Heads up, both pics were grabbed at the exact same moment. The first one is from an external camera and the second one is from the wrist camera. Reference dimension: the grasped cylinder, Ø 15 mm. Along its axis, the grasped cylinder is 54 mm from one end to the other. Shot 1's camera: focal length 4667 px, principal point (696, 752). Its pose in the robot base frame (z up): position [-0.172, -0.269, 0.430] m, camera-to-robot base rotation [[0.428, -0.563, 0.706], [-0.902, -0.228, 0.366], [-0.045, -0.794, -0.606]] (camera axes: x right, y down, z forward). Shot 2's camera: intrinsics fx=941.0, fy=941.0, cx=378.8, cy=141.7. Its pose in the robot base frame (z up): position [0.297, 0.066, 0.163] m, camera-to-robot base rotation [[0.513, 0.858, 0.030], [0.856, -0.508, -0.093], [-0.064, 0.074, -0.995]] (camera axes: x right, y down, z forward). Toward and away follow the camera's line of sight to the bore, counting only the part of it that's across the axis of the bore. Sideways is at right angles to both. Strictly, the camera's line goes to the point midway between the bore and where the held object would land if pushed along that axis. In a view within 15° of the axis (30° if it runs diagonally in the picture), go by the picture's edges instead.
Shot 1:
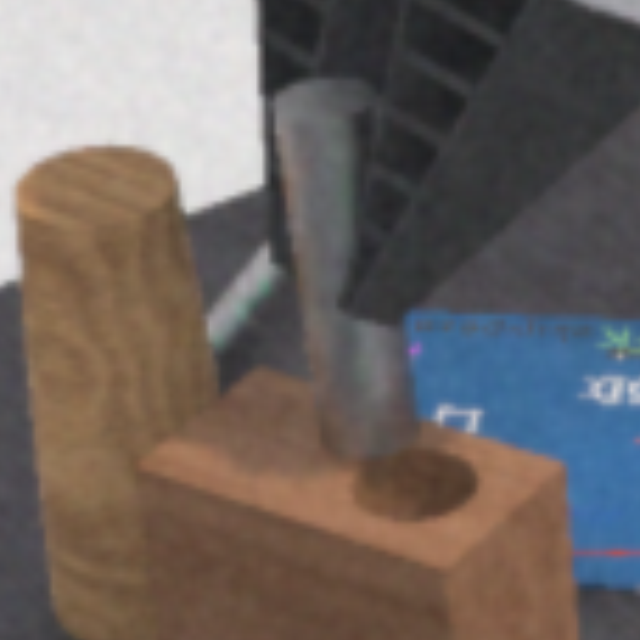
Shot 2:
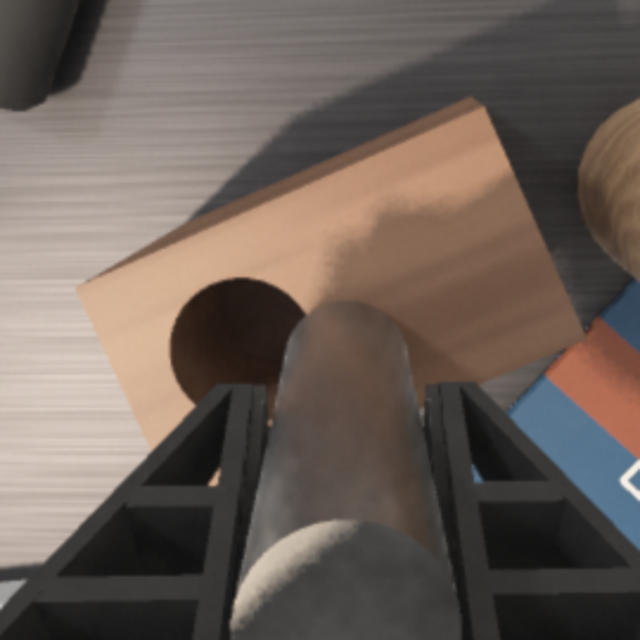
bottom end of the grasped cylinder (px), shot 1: (370, 434)
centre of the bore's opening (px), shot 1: (415, 485)
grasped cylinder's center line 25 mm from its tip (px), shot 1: (349, 283)
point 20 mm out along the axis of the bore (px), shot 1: (404, 370)
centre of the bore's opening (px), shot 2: (242, 351)
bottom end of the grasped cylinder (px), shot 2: (346, 360)
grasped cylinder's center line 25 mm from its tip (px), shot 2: (346, 445)
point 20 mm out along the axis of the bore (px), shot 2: (202, 408)
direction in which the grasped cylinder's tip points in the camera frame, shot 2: [-0.03, -0.09, 1.00]
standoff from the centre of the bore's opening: 2 mm
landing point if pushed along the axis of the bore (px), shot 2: (347, 356)
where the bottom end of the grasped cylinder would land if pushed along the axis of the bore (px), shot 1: (371, 444)

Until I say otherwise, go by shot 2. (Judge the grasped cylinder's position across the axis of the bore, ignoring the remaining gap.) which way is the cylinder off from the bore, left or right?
right

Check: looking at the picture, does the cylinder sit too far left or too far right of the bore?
Too far right

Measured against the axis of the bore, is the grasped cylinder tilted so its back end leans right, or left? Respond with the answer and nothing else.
right

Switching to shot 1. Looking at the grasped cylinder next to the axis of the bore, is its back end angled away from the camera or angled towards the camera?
away

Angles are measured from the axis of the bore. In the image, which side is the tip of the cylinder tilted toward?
Right

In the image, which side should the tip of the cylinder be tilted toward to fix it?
Left

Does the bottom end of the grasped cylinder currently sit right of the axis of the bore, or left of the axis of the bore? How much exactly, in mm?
6 mm left

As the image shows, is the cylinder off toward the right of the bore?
No
